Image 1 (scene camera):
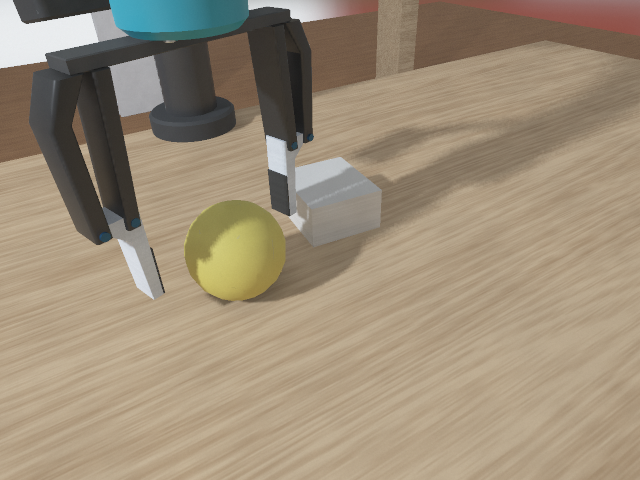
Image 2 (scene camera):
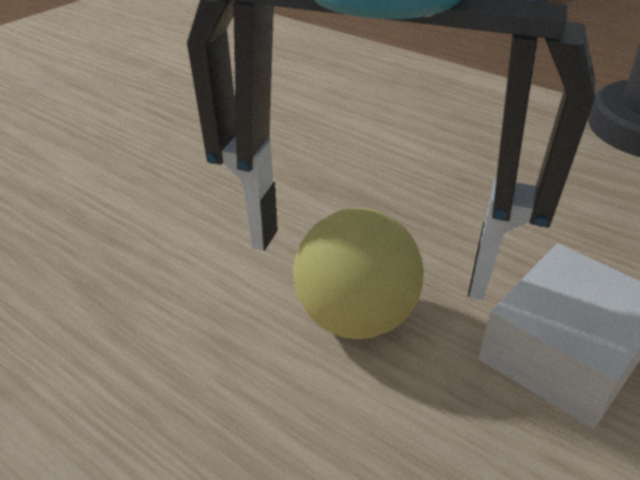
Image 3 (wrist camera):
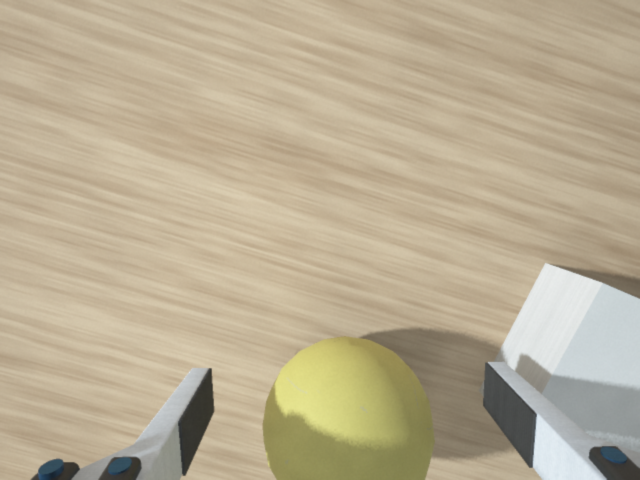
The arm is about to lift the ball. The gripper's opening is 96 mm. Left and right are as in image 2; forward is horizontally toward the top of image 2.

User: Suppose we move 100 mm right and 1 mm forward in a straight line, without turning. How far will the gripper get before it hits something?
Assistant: About 10 mm
